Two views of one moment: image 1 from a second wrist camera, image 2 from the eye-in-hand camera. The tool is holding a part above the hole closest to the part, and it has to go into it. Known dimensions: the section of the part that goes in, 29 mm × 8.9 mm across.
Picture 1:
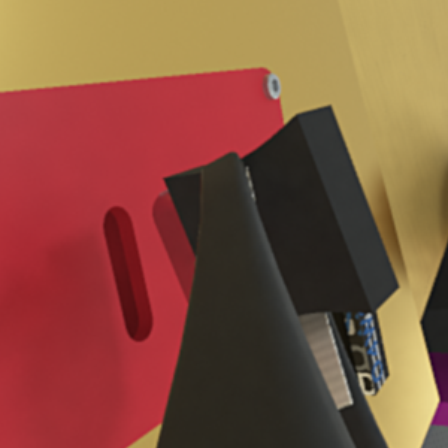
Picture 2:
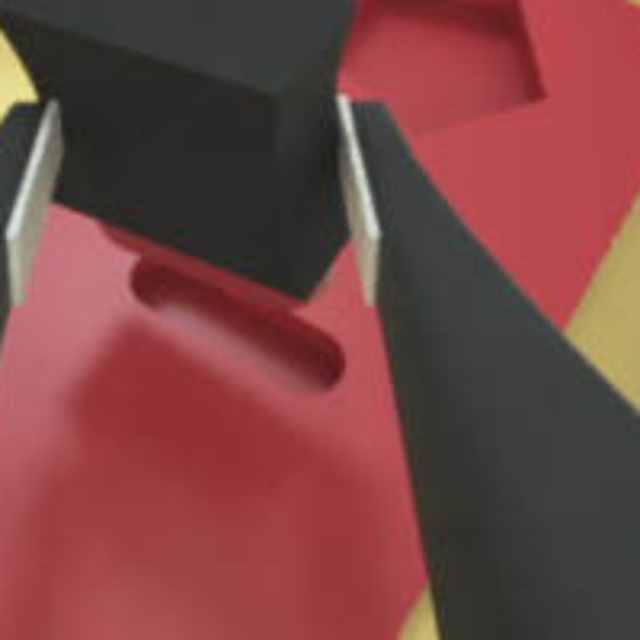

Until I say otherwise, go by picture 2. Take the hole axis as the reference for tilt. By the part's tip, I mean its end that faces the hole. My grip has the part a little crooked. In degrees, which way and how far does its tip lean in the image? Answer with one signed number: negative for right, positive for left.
-10°

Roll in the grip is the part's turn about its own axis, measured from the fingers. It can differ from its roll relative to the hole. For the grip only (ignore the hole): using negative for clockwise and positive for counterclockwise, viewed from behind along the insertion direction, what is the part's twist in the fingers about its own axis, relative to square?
-32°

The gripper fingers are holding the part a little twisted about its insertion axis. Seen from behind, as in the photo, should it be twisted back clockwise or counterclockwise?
Counterclockwise

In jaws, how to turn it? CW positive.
-32°

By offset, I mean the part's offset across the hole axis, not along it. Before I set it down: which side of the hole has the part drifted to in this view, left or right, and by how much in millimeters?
Left, 3.2 millimeters

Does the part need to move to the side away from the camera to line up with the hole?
Yes

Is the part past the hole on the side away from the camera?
No

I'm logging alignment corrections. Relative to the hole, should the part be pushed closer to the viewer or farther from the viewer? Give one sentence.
It should be pushed farther from the viewer.

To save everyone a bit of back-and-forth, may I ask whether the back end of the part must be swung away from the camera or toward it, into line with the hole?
Toward

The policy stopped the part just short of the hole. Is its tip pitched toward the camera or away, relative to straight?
Its tip is pitched toward the camera.

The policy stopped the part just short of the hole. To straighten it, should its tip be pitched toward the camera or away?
Its tip should be pitched away from the camera.
